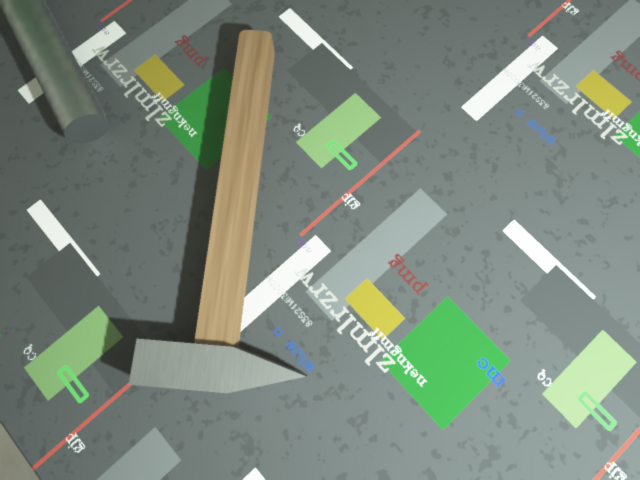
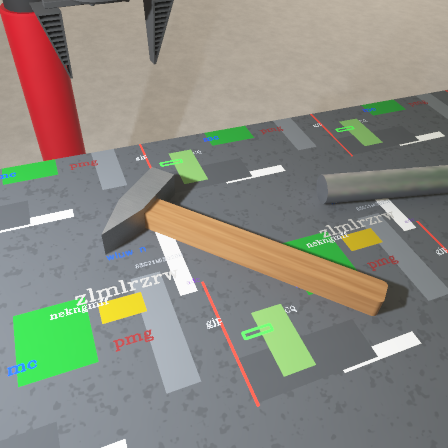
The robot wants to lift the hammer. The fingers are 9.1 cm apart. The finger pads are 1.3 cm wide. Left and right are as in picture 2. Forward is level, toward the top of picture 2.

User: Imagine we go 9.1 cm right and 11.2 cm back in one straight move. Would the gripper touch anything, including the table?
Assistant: No
